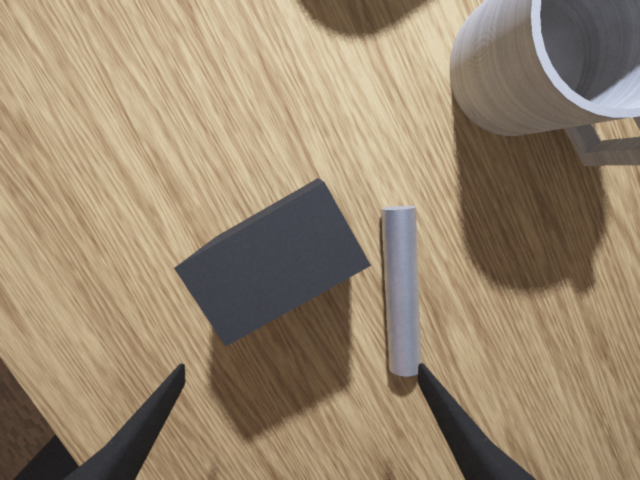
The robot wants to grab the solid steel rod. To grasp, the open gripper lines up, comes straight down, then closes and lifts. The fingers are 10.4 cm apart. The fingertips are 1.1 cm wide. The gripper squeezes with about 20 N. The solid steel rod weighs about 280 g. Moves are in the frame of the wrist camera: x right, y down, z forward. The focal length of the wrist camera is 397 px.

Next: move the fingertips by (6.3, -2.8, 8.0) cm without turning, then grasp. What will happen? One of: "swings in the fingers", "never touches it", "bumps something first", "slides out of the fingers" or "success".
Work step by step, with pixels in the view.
Open fingertips: (325, 288) and (484, 289)
Their height above the table: 0.5 cm
Way in: clear.
The fingers overlap it by 1.6 cm from their tips.
Width at the pads: 2.1 cm
Once gripped, the pads press on it head-on.
Weight: about 280 g
Center of mass: (402, 290), 0.1 cm horizontally from the middle of where it's gripped
The pads can hold that.
Answer: success

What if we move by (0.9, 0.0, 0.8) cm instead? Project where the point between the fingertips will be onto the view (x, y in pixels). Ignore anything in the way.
(323, 366)

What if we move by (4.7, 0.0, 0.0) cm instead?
(407, 372)
